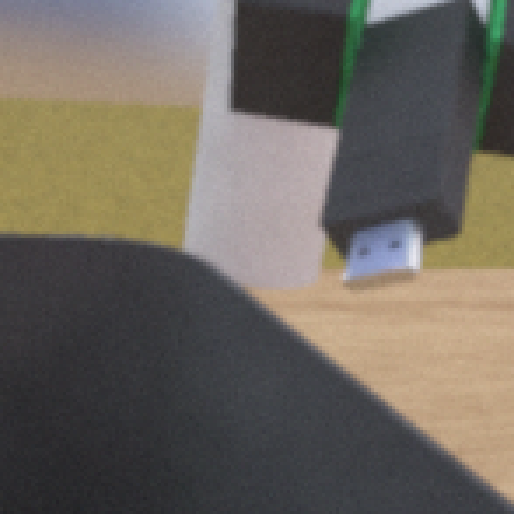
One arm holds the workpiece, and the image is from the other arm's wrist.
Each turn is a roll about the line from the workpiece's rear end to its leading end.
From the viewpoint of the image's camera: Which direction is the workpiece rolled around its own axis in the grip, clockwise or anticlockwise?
anticlockwise

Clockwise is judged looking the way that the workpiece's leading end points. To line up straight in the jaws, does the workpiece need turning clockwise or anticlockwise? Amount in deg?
31 deg anticlockwise
